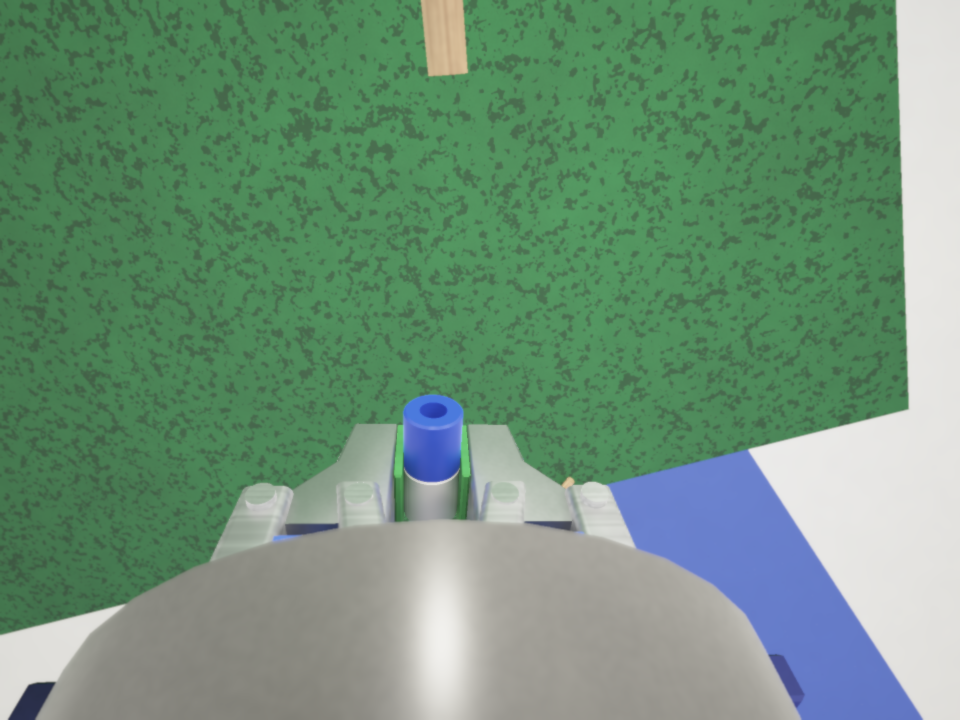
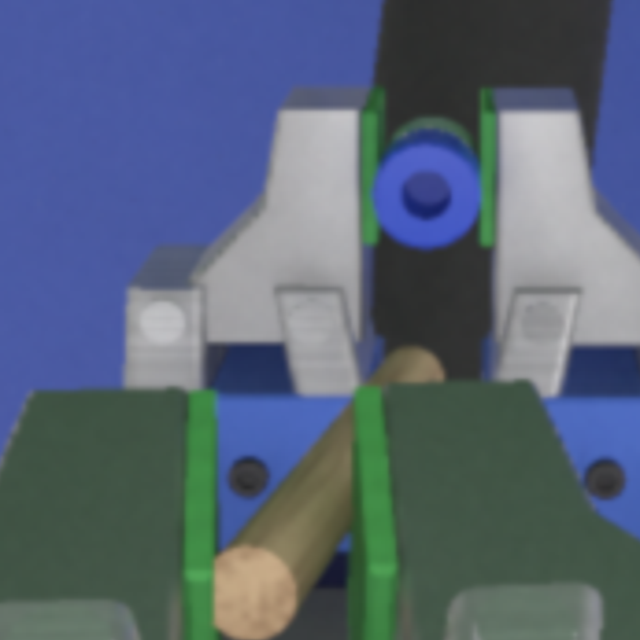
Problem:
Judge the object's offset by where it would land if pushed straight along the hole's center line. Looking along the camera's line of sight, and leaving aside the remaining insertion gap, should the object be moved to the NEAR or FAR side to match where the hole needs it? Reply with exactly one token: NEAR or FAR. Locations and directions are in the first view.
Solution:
FAR
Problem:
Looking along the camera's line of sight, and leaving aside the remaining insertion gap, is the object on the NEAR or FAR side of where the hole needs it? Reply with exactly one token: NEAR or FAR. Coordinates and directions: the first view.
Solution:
NEAR
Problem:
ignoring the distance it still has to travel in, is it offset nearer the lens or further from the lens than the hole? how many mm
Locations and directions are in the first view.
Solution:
nearer the lens, 6 mm
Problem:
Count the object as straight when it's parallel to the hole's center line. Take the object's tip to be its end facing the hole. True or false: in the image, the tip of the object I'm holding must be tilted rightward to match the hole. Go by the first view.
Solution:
False
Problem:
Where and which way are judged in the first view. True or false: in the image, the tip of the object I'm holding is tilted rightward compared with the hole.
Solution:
True
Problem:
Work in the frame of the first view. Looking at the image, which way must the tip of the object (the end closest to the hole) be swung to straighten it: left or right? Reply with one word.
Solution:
left
